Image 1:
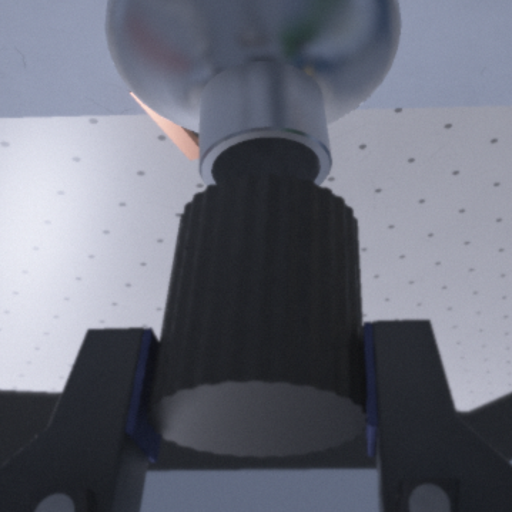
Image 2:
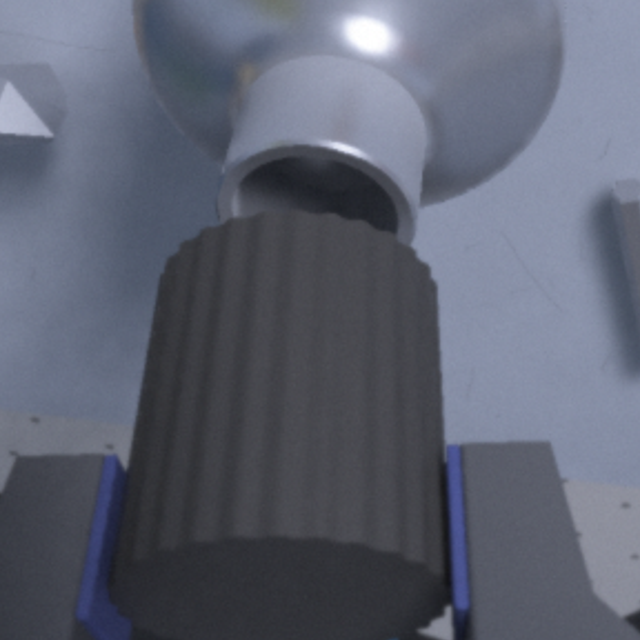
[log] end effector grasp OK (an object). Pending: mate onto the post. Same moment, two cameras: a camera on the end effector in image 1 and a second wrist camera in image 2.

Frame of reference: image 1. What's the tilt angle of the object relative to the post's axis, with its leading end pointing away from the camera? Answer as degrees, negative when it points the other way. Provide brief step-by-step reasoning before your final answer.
Leading end at [270, 229]
30 mm back along its center line: [259, 410]
If it were straight, that would be at [282, 414]
The difference has a component of 4.9 px towards the camera
At about 1.96 px/mm, that's 4.9 / 1.96 = 2.5 mm
Its tail end leans asin(2.5 / 30) = 5° that way, so its leading end points away from the camera
Answer: 5

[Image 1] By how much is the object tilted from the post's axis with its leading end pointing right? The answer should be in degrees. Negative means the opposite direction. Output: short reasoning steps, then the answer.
Leading end at [270, 229]
30 mm back along its center line: [259, 410]
If it were straight, that would be at [282, 414]
The difference has a component of 22.3 px left
At about 7.27 px/mm, that's 22.3 / 7.27 = 3.1 mm
Its tail end leans asin(3.1 / 30) = 6° that way, so its leading end points right
Answer: 6

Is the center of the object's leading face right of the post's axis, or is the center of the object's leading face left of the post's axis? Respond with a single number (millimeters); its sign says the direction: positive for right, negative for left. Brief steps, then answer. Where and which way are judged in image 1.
Leading end at [270, 229], post at [266, 170]
Gap along the axis ≈ 12.1 mm
Pushed straight on, it lands at [266, 170]
Its miss has a component of 0.4 px left
Scale that way ≈ 5.65 px/mm
Offset = 0.4 / 5.65 = 0.1 mm
Answer: -0.1

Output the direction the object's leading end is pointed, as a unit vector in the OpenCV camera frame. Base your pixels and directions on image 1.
[-0.02, -0.76, 0.65]

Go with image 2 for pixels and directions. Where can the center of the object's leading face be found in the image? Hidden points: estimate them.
[299, 298]

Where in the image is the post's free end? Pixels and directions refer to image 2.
[315, 218]

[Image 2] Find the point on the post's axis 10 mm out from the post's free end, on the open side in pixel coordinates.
[302, 284]

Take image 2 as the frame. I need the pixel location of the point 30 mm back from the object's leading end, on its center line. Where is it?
[283, 581]

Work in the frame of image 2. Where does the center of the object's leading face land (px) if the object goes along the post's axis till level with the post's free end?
[315, 218]

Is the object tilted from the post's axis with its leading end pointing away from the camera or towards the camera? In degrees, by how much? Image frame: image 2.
Towards, 4°

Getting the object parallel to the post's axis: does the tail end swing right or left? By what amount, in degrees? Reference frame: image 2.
Left, 7°

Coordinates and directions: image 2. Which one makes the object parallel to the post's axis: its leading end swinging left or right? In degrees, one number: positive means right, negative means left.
7
